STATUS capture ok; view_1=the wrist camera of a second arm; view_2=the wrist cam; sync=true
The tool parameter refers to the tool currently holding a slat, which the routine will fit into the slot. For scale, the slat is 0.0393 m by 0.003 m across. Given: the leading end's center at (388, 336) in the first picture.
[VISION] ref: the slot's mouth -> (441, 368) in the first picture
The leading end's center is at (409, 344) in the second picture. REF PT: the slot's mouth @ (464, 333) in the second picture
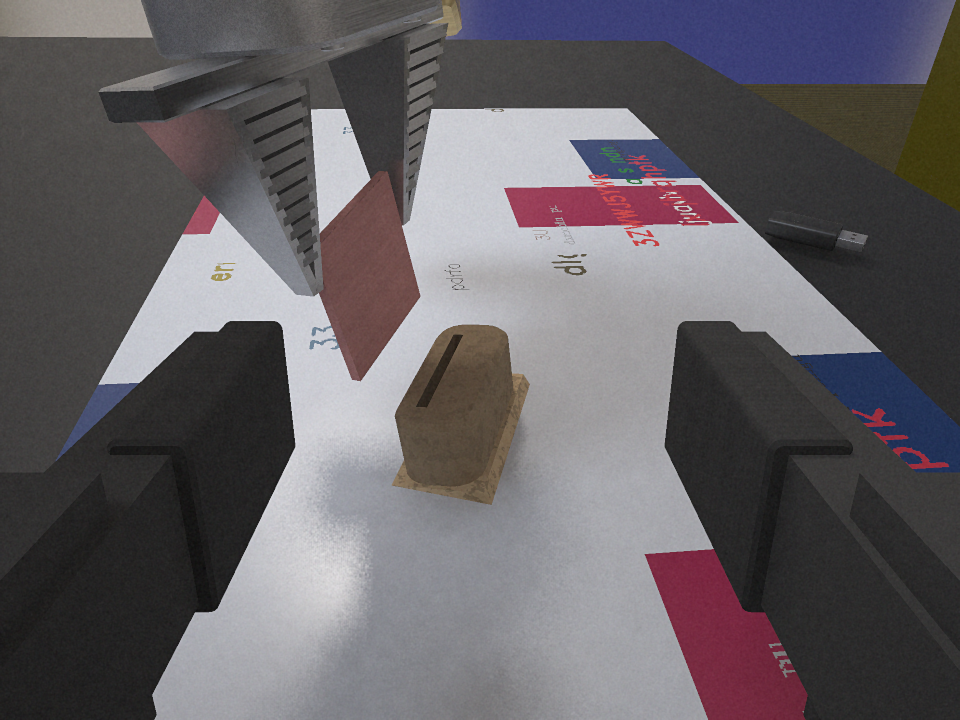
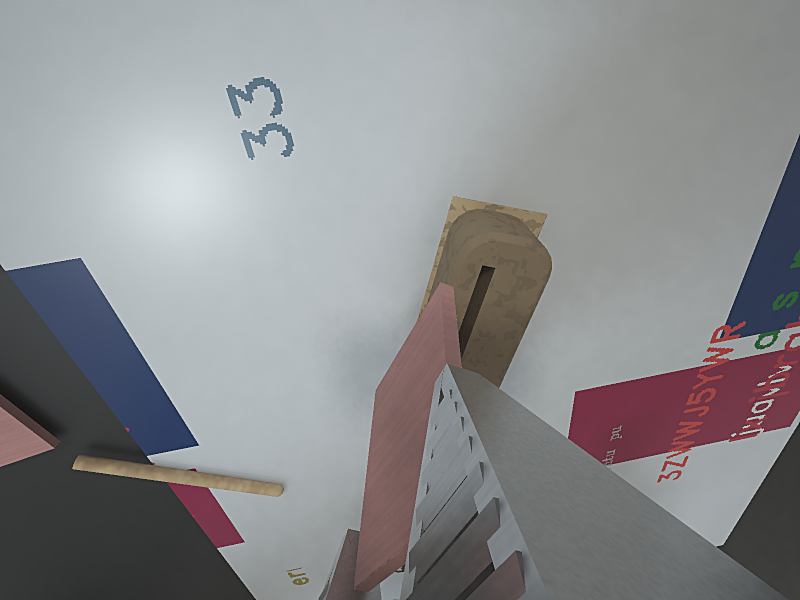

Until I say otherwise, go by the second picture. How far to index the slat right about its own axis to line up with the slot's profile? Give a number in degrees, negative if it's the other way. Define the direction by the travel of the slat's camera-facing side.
-9.9
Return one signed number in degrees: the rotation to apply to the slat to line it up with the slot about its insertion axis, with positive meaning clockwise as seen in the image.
-9.9
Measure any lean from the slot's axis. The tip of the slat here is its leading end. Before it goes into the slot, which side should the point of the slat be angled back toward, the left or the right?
It should be angled back toward the left.
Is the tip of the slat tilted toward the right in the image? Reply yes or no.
yes
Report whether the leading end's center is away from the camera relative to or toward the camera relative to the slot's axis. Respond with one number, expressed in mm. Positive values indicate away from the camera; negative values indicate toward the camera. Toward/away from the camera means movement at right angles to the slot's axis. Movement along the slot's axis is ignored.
-6
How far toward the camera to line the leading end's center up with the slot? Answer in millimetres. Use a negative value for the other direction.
-6
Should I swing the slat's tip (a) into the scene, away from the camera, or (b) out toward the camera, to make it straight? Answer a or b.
a
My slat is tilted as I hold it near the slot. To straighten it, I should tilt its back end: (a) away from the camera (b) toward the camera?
b
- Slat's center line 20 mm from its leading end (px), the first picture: (371, 282)
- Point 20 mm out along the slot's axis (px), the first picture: (431, 309)
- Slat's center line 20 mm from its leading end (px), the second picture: (407, 418)
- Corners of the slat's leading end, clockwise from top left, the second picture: (440, 281), (453, 286), (385, 392), (375, 389)
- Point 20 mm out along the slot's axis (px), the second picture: (477, 384)
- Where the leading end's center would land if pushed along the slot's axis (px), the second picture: (408, 320)
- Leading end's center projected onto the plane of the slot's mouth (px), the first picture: (394, 365)
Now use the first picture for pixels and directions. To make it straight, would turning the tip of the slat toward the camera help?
Yes
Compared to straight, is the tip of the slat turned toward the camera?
No
